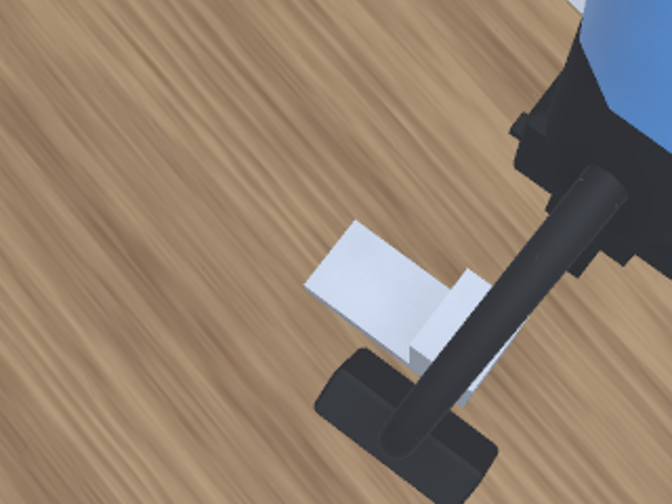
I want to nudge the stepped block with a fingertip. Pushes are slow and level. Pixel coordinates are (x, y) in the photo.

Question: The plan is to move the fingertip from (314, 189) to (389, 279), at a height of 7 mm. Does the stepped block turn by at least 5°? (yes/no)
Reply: no
